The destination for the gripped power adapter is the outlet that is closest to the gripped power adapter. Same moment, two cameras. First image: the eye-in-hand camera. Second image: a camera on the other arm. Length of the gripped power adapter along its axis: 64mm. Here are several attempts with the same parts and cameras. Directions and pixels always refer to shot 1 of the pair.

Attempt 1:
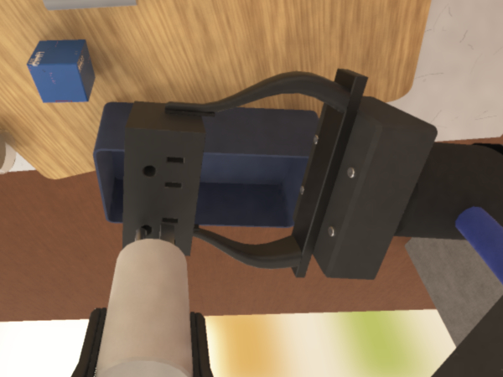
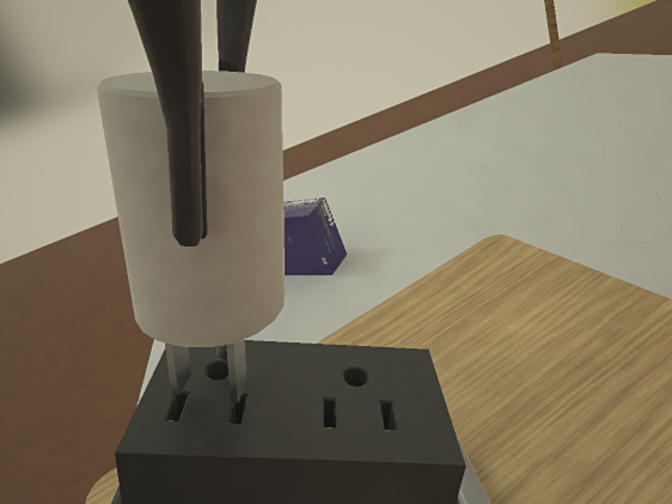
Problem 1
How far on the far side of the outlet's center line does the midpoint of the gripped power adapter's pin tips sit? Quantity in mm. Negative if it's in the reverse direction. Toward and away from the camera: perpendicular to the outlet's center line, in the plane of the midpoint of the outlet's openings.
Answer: -0.9
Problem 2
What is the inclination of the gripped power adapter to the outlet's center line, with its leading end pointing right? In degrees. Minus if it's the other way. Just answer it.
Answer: 0
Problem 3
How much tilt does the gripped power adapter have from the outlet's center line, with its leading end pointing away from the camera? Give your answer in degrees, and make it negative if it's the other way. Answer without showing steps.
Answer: -3
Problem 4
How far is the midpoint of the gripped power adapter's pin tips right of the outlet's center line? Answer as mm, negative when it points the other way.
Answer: -2.2
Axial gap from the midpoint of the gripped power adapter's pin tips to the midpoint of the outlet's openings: 2.7 mm

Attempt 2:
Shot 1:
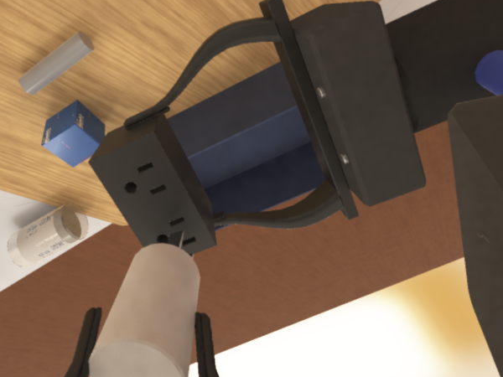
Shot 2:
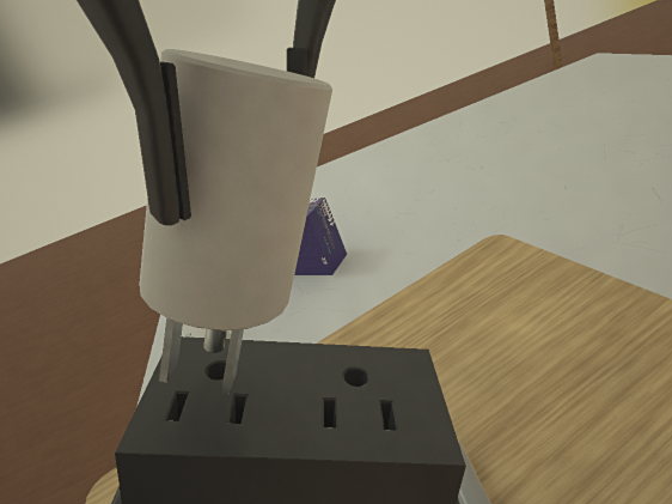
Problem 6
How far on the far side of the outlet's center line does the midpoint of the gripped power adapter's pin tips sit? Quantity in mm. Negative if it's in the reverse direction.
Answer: 2.1
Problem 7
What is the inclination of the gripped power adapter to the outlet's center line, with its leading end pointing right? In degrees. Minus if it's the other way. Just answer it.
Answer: 7
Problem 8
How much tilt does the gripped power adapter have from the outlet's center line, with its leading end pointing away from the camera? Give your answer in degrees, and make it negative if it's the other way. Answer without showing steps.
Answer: 5
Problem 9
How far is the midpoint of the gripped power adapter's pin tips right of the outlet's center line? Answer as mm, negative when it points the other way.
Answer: -0.2
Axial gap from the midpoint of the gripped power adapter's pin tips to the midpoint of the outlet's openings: 5.8 mm

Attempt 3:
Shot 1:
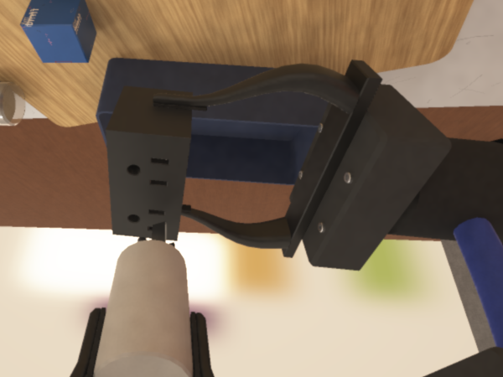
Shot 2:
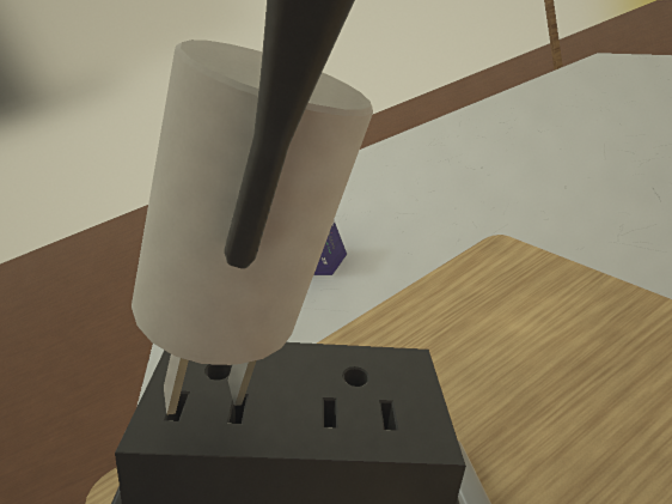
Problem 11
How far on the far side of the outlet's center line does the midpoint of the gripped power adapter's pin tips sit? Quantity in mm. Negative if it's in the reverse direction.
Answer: 1.4
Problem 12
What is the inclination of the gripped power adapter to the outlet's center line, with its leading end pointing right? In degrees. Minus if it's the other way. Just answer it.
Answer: -2
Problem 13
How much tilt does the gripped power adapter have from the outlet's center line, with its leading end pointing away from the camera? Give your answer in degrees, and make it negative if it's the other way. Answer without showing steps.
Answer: 14
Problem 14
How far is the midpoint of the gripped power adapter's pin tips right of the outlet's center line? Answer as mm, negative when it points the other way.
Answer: 5.1
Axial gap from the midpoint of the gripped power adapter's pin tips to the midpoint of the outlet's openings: 7.9 mm
